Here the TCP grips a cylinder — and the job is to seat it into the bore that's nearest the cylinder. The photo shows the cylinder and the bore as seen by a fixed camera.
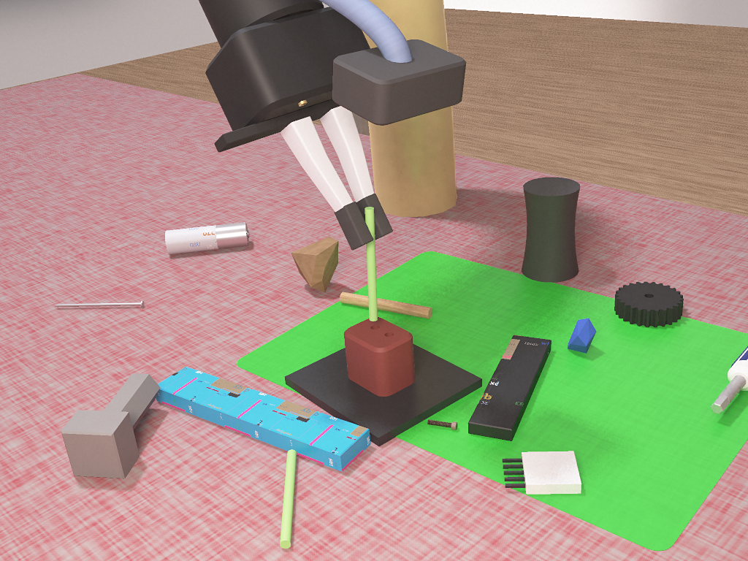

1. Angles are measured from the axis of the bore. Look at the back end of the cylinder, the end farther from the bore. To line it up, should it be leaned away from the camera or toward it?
Toward it

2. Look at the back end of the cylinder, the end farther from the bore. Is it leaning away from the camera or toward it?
Away

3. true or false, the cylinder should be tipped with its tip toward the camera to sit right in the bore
false

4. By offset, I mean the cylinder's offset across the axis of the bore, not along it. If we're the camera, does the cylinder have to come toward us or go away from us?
away from us

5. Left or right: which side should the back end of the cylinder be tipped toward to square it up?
Left
